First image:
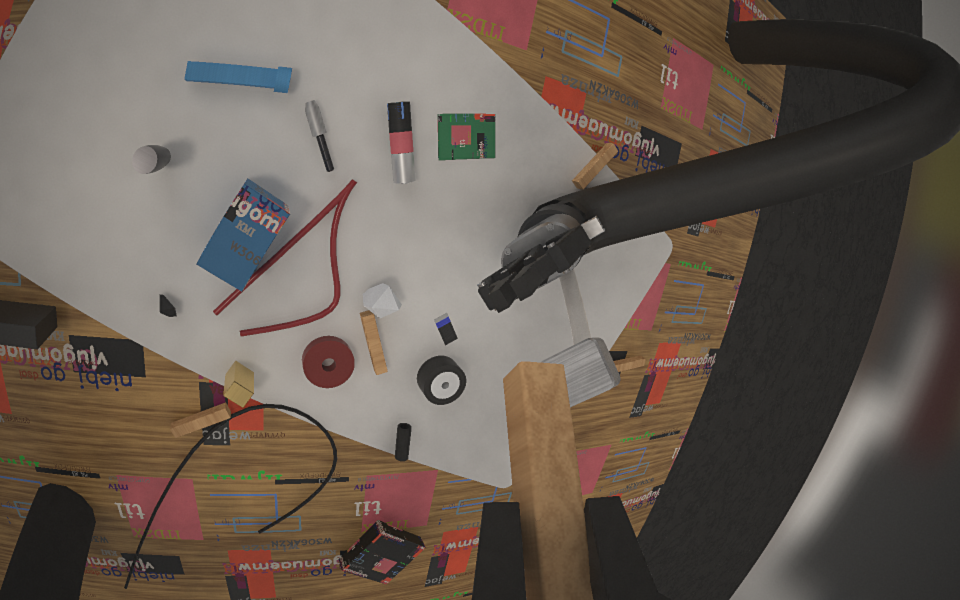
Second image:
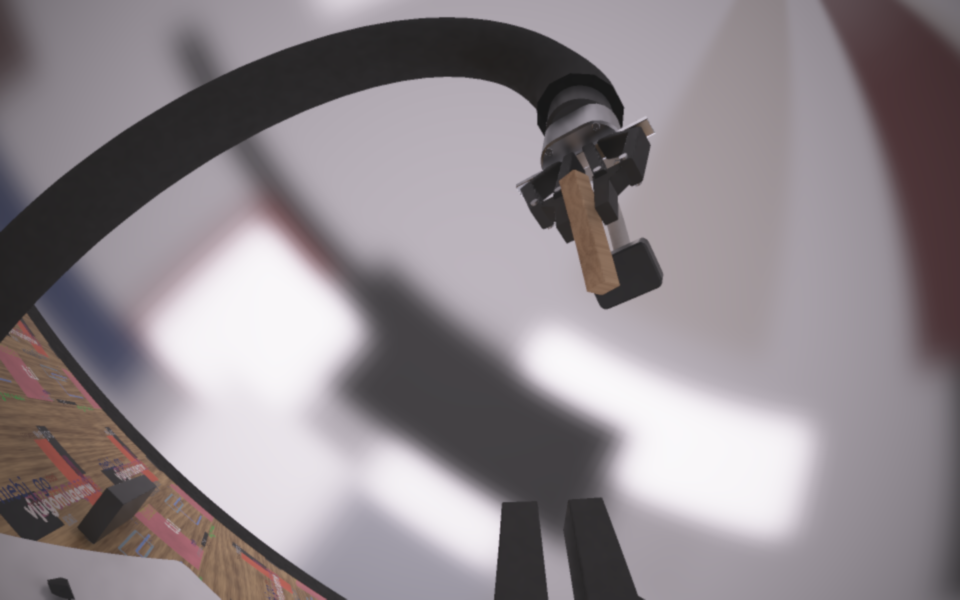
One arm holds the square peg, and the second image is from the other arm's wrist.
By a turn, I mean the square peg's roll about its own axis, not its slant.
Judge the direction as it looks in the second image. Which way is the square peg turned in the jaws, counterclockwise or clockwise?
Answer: Counterclockwise
